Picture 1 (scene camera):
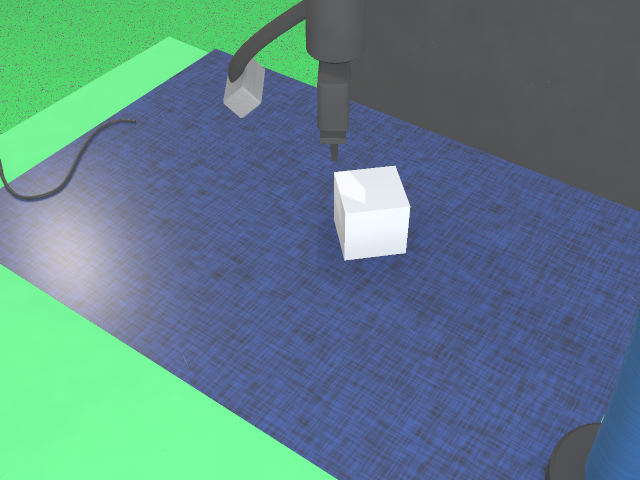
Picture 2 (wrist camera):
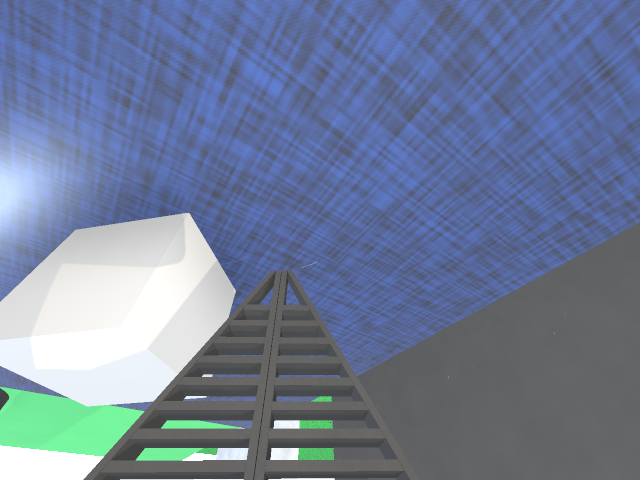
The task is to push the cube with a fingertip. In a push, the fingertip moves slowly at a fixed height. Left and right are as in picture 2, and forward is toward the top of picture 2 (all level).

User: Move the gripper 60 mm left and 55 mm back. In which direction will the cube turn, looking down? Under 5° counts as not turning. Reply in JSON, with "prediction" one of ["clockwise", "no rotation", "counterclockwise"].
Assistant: {"prediction": "clockwise"}
